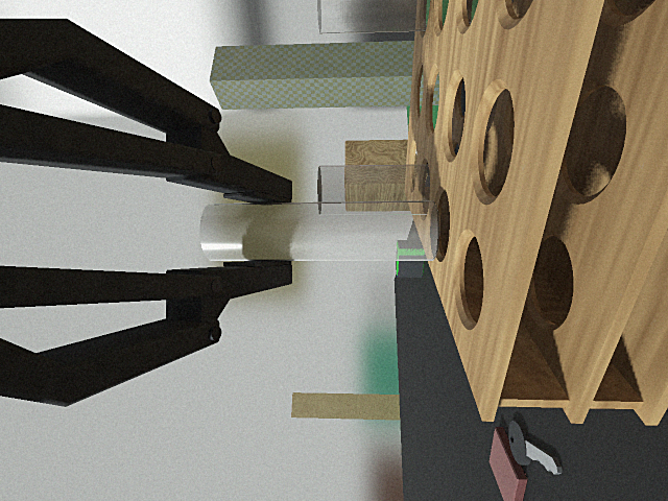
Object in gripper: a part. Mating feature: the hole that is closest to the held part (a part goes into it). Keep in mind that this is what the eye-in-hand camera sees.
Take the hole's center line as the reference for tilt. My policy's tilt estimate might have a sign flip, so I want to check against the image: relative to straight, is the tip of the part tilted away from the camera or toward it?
The tip is tilted toward the camera.
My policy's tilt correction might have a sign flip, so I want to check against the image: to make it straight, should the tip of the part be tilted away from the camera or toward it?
The tip should be tilted away from the camera.
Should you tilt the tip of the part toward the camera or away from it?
away
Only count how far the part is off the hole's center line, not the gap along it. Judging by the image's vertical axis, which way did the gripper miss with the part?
Down
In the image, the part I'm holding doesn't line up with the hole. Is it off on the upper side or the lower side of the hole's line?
lower
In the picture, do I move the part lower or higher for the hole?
Move it higher in the picture.
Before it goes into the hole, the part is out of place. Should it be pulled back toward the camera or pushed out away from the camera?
Pulled back
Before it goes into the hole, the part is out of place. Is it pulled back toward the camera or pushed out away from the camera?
Pushed out
